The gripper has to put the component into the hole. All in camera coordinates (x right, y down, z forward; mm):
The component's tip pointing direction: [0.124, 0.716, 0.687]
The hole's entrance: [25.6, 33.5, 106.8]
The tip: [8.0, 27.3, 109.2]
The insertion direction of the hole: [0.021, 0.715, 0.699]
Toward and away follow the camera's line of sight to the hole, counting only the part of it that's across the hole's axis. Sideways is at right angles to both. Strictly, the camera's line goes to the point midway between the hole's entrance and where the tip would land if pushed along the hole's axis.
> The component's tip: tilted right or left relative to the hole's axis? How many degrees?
right, 6 degrees

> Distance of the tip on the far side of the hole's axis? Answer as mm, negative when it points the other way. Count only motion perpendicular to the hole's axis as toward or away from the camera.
1

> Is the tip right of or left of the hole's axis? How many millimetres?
left, 18 mm
